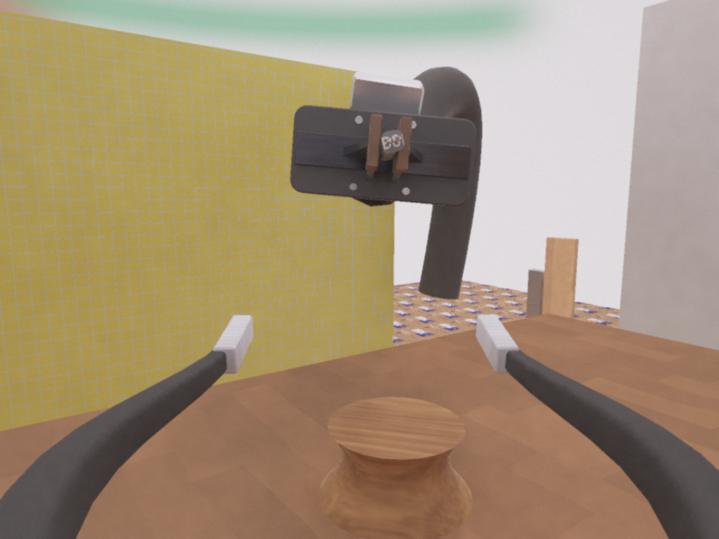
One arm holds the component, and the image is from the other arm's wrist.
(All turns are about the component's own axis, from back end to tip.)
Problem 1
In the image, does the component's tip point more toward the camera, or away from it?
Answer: Toward

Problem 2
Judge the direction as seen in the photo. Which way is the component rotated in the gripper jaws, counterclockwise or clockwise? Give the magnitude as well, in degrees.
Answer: Counterclockwise, 17.3°

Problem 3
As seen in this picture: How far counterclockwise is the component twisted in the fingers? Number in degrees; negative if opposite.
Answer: 17.3

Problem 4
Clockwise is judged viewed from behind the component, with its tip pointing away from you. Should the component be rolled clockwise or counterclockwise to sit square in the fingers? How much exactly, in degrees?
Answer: Counterclockwise, 17.3°
